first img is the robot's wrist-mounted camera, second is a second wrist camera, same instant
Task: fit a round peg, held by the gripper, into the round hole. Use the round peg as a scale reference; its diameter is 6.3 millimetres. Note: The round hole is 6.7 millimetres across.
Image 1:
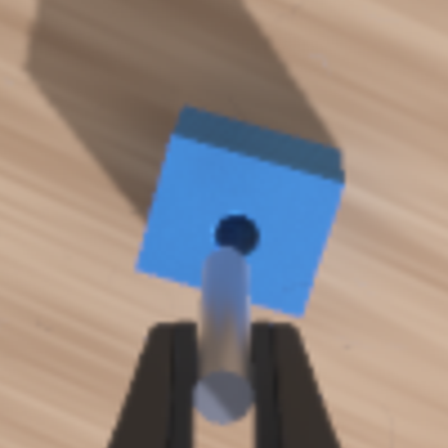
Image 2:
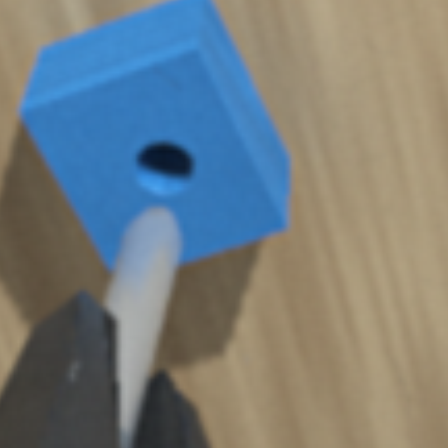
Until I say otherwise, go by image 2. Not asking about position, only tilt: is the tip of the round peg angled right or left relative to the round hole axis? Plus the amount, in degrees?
right, 4°

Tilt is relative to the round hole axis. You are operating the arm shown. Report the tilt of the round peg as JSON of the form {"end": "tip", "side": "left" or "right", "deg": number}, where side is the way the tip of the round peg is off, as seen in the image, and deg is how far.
{"end": "tip", "side": "right", "deg": 4}

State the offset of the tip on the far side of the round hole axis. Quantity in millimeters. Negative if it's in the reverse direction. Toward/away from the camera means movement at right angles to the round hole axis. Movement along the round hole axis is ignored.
1.0

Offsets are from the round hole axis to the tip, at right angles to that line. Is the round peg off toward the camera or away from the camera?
away from the camera

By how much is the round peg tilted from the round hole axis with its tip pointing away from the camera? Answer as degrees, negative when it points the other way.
1
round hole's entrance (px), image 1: (236, 236)
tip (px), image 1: (225, 259)
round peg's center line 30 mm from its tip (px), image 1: (223, 370)
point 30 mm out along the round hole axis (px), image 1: (220, 339)
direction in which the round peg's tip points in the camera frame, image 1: [0.01, -0.21, 0.98]
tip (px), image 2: (158, 221)
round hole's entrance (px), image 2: (164, 167)
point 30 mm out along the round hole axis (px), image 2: (136, 338)
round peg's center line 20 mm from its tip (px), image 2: (126, 334)
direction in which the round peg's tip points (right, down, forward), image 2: [0.14, -0.45, 0.88]
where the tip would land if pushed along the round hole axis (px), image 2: (165, 175)
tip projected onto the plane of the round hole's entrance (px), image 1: (230, 232)
